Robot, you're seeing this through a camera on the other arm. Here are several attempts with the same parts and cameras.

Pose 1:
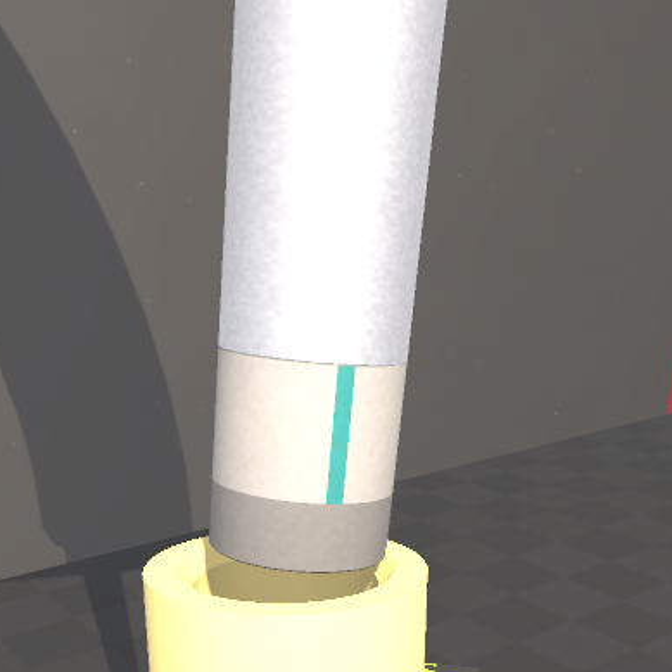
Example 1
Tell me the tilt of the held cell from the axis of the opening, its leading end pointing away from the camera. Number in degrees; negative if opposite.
-1

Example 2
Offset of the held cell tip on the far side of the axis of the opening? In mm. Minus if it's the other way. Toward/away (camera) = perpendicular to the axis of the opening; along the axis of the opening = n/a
1.7

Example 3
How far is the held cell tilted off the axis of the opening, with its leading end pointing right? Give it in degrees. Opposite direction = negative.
-5
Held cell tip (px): [297, 548]

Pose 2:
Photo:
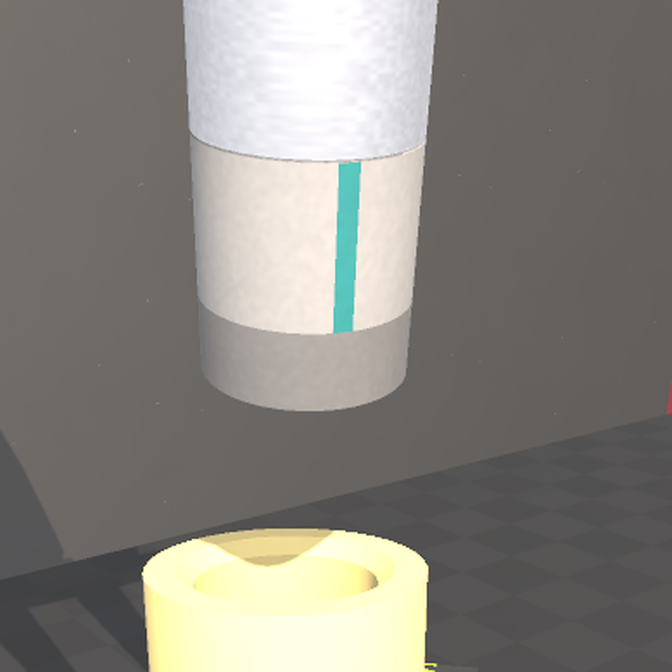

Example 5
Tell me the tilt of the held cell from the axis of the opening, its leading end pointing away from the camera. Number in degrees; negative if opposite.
18

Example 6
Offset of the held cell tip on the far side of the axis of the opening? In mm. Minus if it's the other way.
-5.7

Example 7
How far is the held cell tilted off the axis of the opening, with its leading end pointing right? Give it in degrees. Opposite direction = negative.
-1
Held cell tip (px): [304, 368]

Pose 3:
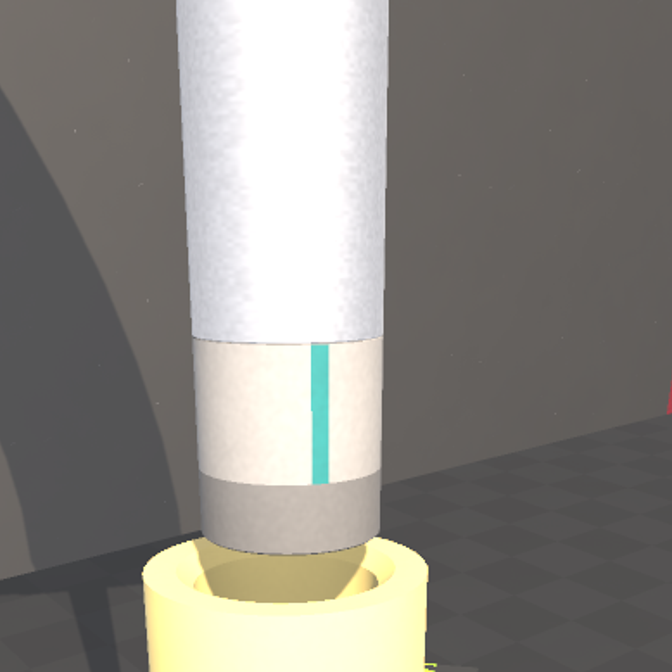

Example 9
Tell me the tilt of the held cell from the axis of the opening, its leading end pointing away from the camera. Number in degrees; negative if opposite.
0

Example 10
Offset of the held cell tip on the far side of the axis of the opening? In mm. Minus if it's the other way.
2.2

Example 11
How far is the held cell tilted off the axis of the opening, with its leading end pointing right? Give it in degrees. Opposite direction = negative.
0
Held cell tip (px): [291, 531]
